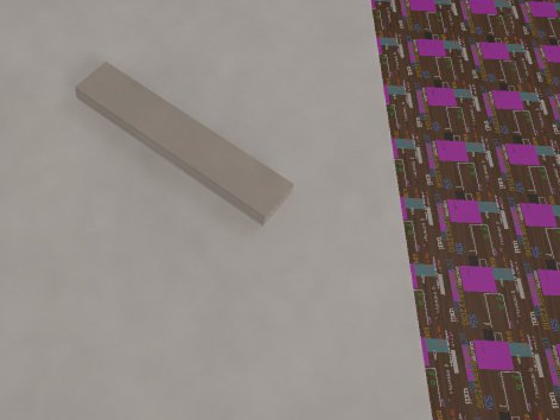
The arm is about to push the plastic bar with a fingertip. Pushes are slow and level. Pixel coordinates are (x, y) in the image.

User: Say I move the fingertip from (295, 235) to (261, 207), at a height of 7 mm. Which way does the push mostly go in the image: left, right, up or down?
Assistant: left

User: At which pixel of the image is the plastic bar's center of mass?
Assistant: (179, 138)

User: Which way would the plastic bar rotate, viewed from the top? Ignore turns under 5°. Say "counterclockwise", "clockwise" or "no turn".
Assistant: no turn
